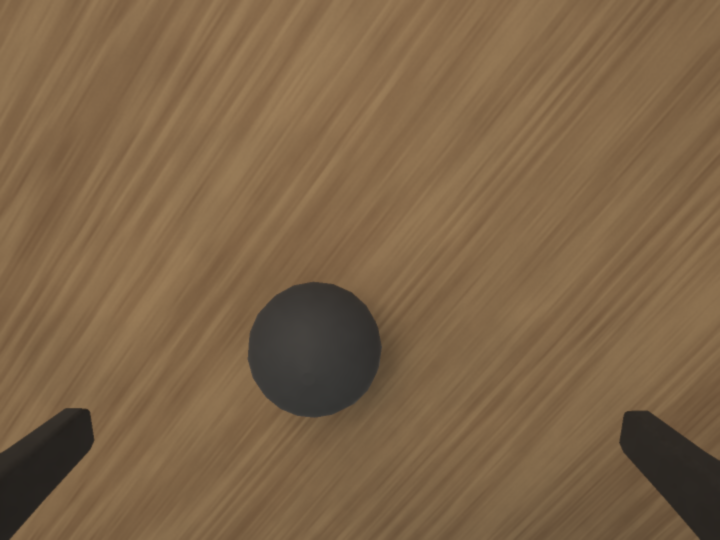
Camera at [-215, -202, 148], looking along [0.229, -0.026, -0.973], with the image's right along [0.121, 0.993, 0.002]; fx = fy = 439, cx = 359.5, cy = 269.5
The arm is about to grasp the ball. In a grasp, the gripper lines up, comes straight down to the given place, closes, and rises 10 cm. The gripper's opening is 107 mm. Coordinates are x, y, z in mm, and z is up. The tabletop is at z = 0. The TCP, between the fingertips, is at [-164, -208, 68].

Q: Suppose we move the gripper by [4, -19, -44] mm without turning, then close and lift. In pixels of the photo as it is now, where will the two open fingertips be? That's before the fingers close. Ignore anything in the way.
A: [119, 362] and [472, 364]

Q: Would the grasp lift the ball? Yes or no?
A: Yes

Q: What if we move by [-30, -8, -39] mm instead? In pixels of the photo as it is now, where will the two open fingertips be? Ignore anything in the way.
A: [118, 250] and [509, 252]
